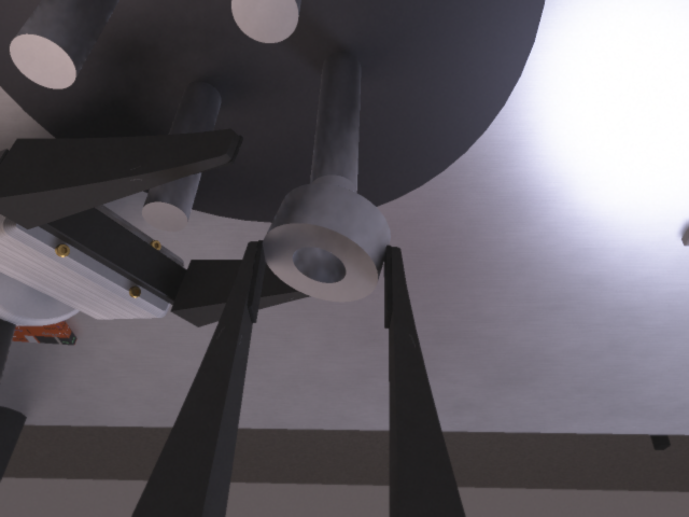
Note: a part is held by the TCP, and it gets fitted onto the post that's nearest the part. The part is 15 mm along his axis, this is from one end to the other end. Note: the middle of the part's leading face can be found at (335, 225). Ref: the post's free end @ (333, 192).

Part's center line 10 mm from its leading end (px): (324, 251)
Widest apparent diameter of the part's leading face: 115 px
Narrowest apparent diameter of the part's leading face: 73 px
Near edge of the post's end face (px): (334, 175)
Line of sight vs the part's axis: 51 degrees
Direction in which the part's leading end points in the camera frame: [0.27, -0.77, 0.57]
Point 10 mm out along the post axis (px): (331, 216)
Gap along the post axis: 15.3 mm
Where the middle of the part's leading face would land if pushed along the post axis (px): (337, 188)

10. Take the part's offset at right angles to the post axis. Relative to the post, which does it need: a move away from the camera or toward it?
away

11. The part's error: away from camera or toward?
Toward the camera.

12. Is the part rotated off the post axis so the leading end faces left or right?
Right

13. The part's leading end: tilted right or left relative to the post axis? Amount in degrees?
14 degrees right
